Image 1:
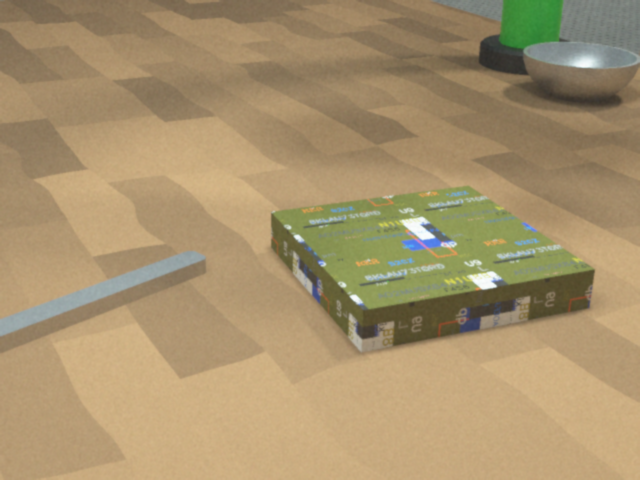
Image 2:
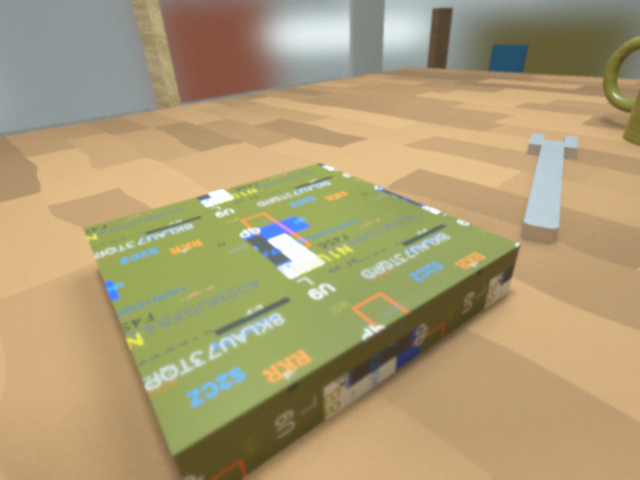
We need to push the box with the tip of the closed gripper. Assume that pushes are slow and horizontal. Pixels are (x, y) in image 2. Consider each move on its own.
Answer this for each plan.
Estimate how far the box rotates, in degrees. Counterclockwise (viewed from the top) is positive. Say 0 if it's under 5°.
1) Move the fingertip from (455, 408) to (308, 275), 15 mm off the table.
0
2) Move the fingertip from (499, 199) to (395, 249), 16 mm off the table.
-16
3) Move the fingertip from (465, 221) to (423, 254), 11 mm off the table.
-14
